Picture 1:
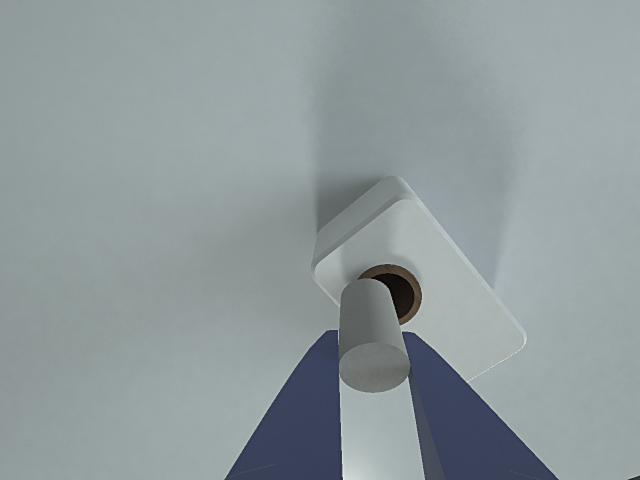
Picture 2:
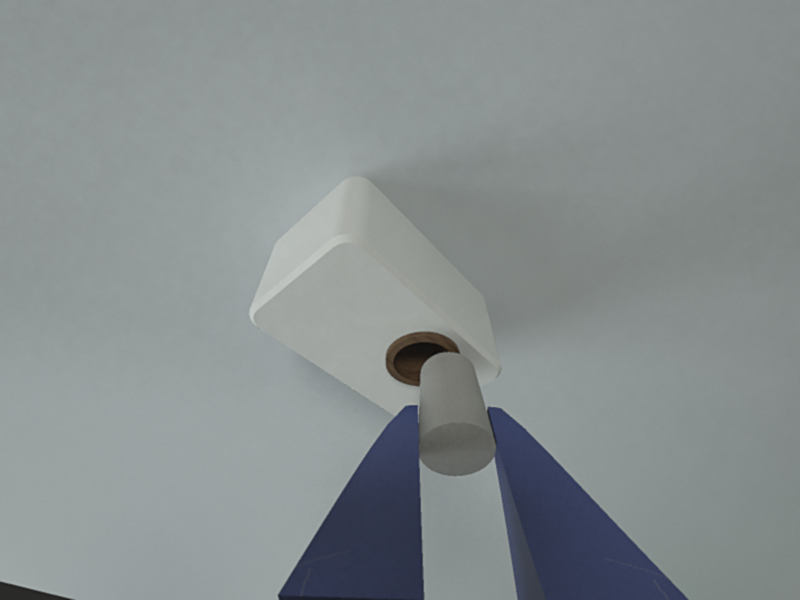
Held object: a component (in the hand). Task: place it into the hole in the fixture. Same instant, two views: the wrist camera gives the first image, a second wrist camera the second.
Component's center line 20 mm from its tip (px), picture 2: [452, 411]

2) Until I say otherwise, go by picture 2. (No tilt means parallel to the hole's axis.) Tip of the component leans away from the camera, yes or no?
Yes

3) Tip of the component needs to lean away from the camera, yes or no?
No
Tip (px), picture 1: [365, 298]
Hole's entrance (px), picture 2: [423, 362]

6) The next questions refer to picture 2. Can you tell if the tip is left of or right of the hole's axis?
Right
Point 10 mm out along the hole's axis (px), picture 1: [389, 309]
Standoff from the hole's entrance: 0.004 m
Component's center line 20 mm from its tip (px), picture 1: [369, 332]
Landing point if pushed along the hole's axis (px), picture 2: [446, 365]

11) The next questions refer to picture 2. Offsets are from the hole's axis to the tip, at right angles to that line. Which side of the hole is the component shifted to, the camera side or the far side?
The far side, 3 mm.

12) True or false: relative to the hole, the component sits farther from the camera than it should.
True
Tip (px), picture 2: [447, 374]

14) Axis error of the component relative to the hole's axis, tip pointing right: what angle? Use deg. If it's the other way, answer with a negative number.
0.6
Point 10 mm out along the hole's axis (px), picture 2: [424, 383]
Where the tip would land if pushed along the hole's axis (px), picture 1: [365, 293]
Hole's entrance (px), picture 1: [386, 298]
